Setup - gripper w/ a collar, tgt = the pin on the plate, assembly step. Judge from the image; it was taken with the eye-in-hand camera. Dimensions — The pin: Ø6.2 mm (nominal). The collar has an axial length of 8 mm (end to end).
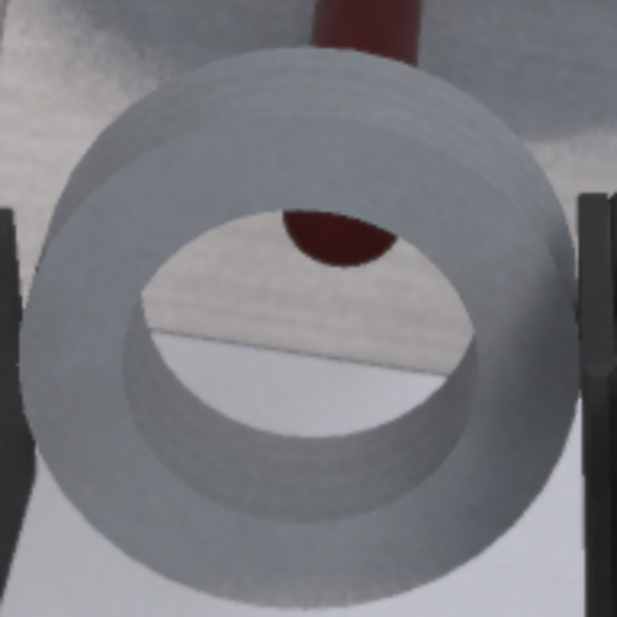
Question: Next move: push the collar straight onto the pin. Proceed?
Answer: Yes. It's lined up and straight, so slide it straight on.
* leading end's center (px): (311, 289)
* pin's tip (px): (343, 213)
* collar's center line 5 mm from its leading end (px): (305, 339)
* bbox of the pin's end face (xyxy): [282, 158, 405, 267]
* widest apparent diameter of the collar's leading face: 535 px
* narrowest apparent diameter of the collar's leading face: 472 px
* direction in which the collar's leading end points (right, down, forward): [-0.05, -0.34, 0.94]
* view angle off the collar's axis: 28°
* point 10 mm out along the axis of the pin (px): (332, 309)
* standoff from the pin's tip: 8.1 mm
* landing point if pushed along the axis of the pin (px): (322, 211)
